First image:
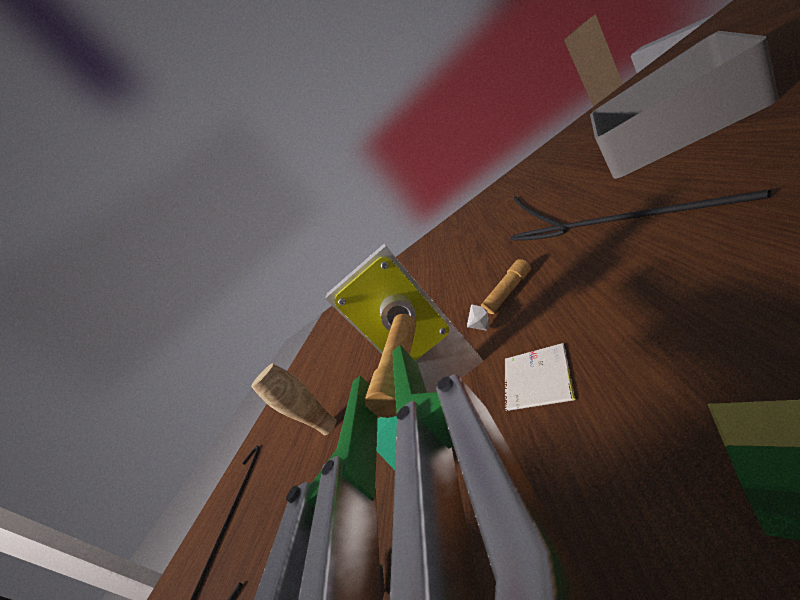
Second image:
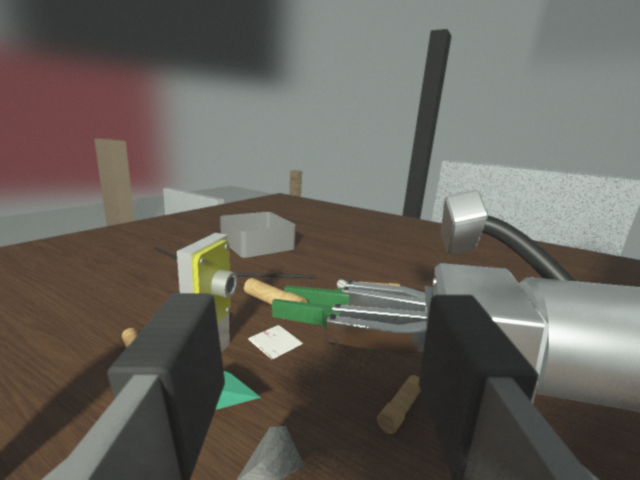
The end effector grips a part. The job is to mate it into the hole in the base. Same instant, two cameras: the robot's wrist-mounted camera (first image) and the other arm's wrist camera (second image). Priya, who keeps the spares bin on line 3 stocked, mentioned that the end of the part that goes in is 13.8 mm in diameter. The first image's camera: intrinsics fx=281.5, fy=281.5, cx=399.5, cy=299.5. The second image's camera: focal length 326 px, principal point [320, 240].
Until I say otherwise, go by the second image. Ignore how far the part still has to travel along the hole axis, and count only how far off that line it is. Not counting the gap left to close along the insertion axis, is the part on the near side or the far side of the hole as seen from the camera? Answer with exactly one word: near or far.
far
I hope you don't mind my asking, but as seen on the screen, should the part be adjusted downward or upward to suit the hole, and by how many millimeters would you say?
Downward, 2 mm
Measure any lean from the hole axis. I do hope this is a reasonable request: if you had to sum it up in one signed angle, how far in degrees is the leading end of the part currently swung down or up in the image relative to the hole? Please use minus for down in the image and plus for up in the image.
+10°
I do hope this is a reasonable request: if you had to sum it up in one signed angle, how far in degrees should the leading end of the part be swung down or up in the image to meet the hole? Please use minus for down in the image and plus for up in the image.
-10°
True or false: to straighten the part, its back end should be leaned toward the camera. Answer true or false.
false
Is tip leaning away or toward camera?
away
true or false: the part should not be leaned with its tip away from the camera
true
